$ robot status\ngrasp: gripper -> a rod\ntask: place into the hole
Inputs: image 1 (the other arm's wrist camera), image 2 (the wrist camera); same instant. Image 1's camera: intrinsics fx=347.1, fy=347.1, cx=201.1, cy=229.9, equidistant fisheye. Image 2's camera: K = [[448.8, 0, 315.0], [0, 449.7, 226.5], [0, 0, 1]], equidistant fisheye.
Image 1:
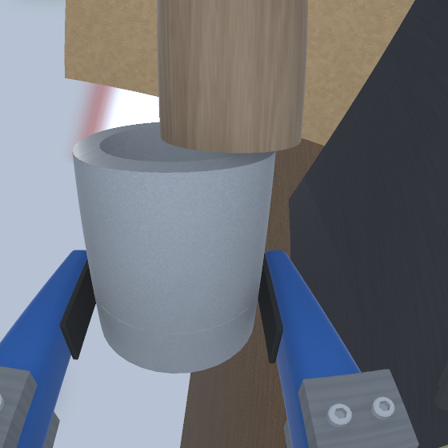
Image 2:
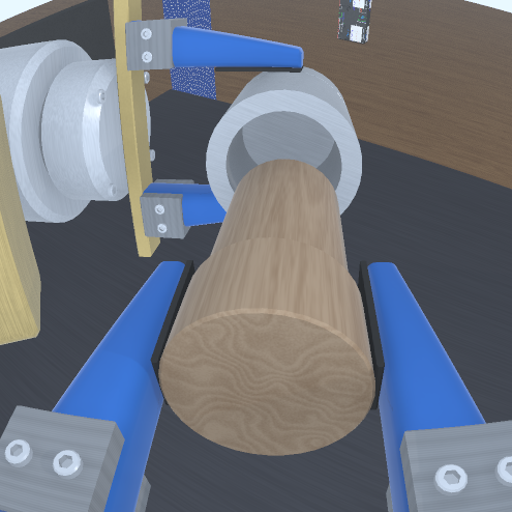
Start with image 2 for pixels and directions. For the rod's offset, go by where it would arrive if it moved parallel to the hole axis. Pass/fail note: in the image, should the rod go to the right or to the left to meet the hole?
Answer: To the left
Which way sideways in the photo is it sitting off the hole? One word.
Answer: right
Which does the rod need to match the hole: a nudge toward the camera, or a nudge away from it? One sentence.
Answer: It needs a nudge toward the camera.
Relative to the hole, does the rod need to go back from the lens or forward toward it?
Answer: Forward toward the lens, 12 mm.
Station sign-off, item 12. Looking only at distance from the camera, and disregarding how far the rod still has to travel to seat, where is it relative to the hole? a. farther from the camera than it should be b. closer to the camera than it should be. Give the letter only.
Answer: a
